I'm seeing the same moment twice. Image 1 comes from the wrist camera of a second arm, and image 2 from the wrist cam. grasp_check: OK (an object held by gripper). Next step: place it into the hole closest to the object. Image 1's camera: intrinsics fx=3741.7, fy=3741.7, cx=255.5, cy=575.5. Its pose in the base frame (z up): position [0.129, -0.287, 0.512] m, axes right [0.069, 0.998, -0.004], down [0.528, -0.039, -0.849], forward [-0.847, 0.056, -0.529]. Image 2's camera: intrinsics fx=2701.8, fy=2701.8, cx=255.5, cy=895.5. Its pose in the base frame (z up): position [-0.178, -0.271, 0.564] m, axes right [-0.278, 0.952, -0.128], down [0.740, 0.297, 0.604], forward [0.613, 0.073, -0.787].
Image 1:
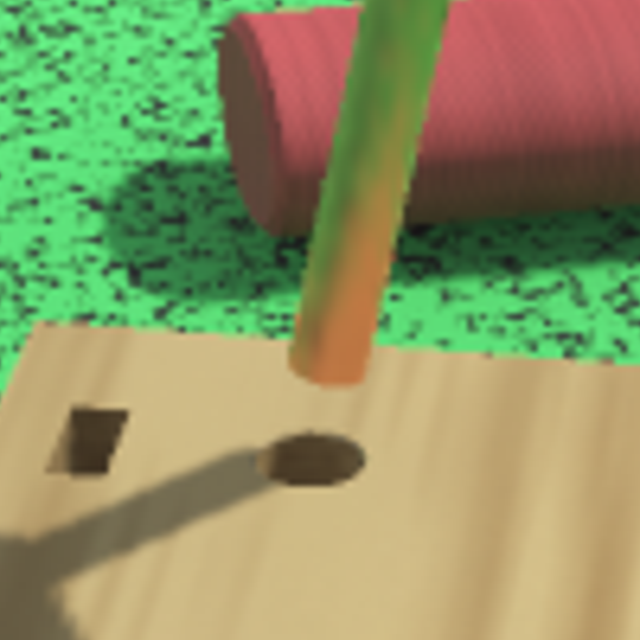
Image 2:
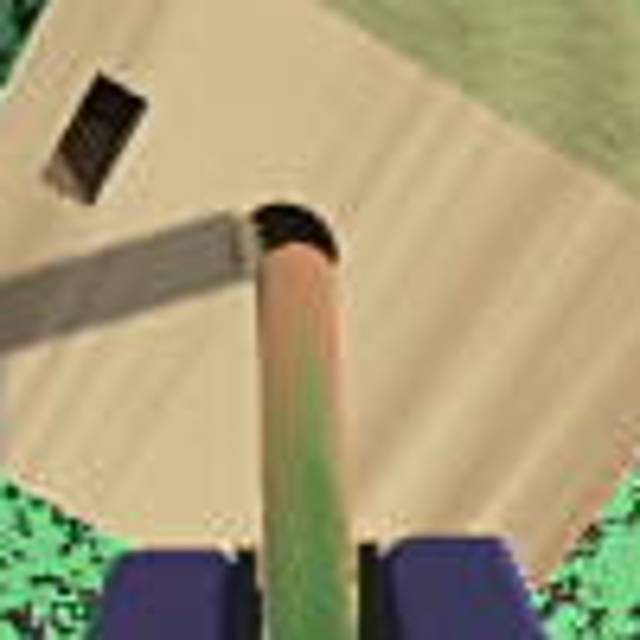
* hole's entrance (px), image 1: (309, 458)
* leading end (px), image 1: (326, 365)
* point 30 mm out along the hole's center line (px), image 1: (311, 58)
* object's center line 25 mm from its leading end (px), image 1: (397, 44)
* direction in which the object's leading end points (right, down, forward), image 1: [-0.17, 0.80, 0.58]
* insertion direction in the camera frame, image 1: [0.00, 0.85, 0.53]
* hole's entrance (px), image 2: (283, 252)
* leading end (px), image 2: (295, 279)
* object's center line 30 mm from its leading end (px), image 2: (306, 540)
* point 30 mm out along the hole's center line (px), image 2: (227, 449)
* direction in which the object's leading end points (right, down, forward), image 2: [-0.01, -0.70, 0.71]
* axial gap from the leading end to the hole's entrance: 0.007 m
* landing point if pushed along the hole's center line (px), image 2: (305, 240)
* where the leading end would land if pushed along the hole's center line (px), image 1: (326, 447)

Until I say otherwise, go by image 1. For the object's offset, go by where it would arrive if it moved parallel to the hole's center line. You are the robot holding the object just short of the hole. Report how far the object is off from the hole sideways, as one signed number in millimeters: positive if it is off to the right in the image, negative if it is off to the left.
+1 mm

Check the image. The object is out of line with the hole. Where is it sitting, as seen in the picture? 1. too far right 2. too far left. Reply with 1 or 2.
1

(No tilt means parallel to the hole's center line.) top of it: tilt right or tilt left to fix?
left

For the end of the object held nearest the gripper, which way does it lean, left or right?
right

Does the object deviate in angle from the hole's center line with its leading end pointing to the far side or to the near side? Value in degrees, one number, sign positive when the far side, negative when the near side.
4

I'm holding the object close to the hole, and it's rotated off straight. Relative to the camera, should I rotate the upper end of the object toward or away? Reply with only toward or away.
away

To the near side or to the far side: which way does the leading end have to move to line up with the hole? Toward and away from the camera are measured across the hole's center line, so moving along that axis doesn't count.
near side

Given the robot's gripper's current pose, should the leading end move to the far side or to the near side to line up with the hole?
near side

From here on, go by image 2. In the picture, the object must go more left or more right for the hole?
More left
